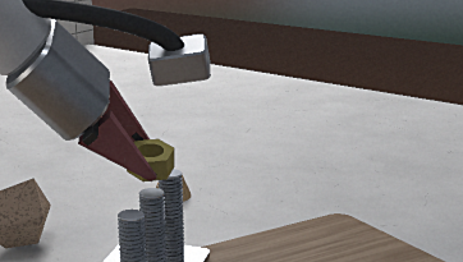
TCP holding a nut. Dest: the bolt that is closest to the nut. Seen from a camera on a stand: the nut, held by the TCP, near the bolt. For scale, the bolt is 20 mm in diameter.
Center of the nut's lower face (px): [150, 169]
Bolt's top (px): [151, 192]
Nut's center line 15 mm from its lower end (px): [150, 152]
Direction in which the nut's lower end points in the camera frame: [0.06, 0.91, 0.42]
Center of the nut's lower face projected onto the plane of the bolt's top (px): [151, 187]
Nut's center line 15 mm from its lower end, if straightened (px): [150, 150]
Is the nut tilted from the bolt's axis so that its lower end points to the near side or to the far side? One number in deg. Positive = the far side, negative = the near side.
12.3
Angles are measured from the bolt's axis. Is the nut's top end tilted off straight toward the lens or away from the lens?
Toward the lens, 12.3 degrees.
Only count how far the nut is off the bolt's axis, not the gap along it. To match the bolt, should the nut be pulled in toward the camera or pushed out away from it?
Pulled in
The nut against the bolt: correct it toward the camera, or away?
toward the camera
